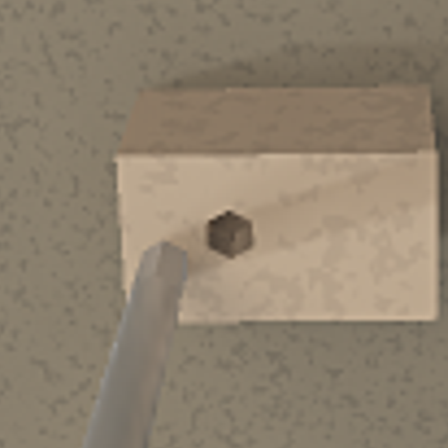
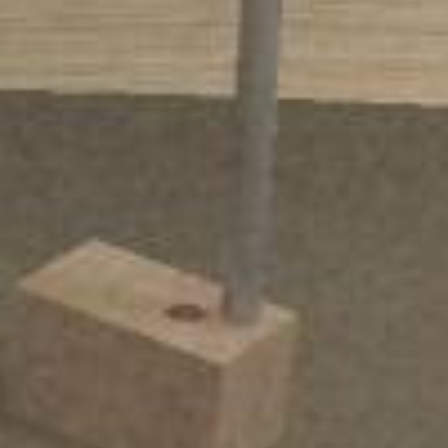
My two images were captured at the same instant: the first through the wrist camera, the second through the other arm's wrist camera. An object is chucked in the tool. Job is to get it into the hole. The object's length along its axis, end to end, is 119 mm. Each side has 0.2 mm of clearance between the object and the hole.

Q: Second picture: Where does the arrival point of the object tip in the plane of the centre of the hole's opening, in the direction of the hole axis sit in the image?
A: (240, 322)

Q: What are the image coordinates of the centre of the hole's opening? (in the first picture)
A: (229, 234)

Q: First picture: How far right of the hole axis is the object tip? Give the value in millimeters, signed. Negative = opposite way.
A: -6.0

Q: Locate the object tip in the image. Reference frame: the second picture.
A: (241, 319)

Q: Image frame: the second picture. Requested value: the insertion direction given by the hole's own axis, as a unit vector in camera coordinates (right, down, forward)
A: [0.00, 0.84, 0.54]

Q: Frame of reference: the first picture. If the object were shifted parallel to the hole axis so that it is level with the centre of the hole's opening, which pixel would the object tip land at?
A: (165, 260)

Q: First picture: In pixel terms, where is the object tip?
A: (165, 261)

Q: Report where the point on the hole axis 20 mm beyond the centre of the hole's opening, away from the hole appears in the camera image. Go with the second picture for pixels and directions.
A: (199, 173)

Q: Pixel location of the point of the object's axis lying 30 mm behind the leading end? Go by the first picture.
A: (128, 399)

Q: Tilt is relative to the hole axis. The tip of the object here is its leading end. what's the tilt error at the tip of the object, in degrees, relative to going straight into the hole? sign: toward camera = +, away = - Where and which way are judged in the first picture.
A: -3.8°

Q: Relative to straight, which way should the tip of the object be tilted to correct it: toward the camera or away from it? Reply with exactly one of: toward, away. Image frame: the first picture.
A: toward

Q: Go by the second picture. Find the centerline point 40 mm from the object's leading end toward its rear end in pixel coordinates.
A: (259, 37)

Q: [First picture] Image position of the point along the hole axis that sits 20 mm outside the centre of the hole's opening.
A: (213, 331)

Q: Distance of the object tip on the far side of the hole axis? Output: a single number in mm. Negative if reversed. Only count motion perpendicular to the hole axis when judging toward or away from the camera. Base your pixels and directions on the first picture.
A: 4.3

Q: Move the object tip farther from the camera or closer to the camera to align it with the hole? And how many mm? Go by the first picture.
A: closer, 4.3 mm

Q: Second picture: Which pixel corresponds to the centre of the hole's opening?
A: (185, 312)

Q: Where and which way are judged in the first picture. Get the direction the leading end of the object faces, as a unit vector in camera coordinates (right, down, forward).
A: [0.01, -0.25, 0.97]

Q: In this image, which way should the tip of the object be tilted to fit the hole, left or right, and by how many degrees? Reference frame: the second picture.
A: Left, 2.2 degrees

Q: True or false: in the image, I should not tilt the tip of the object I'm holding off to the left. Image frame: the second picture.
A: False

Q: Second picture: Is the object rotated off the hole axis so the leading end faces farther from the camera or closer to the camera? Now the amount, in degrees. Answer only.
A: farther, 3.2 deg

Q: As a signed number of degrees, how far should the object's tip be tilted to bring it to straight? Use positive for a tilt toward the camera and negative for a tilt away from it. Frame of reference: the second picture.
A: +3.2°
